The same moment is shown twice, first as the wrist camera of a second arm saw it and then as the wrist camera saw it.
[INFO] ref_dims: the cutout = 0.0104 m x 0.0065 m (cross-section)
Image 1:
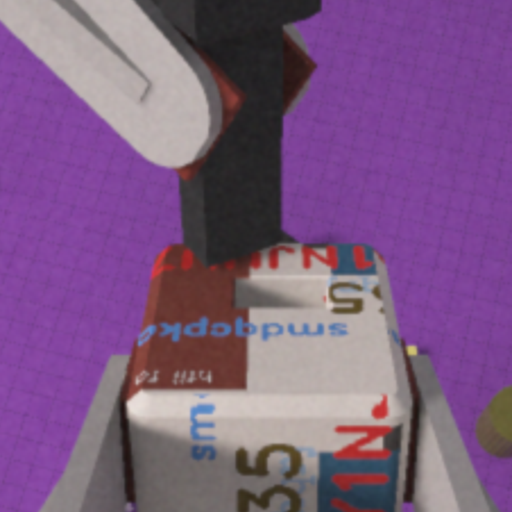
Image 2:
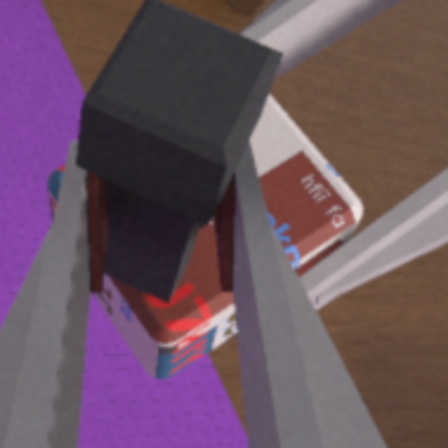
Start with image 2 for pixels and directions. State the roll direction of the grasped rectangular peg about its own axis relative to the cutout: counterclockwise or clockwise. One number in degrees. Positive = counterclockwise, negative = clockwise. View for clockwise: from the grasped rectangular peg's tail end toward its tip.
31
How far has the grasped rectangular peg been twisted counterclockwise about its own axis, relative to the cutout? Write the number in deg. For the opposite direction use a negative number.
31
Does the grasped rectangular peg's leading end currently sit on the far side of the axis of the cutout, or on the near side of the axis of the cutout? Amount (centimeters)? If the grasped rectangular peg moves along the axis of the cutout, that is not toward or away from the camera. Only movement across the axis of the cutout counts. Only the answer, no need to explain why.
Near side, 1.01 cm
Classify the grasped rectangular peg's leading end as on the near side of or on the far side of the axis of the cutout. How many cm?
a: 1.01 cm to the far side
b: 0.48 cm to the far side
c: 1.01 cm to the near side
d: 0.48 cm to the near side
c
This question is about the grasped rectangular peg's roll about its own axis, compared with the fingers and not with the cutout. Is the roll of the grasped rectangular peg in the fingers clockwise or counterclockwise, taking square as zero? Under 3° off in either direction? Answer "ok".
Clockwise
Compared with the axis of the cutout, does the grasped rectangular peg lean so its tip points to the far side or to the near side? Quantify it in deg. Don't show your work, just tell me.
Near side, 3°
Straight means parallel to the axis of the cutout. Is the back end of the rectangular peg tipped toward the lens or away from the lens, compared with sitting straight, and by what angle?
Away from the lens, 3°
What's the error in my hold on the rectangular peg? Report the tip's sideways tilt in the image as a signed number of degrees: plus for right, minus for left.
-4°
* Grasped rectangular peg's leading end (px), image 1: [232, 243]
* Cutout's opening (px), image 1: [281, 291]
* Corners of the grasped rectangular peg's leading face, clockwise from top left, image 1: [182, 242], [255, 219], [282, 243], [207, 268]
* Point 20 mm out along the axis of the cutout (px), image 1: [283, 120]
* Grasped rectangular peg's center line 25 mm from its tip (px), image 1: [226, 40]
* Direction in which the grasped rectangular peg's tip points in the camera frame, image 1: [0.00, 0.80, 0.60]
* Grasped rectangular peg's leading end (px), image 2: [141, 265]
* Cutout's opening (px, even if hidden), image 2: [173, 198]
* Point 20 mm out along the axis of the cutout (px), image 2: [182, 119]
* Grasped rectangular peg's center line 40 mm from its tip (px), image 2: [185, 77]
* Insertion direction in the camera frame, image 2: [-0.04, 0.52, 0.85]
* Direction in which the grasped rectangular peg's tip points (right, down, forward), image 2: [-0.12, 0.56, 0.82]
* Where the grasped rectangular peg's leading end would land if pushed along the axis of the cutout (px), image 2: [141, 269]
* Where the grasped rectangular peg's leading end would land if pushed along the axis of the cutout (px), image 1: [232, 251]
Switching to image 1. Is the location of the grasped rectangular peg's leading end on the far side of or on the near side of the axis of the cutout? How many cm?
Far side, 0.90 cm
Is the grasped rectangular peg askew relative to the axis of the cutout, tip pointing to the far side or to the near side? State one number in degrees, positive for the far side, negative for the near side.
5
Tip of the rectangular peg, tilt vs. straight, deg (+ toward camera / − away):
-5°
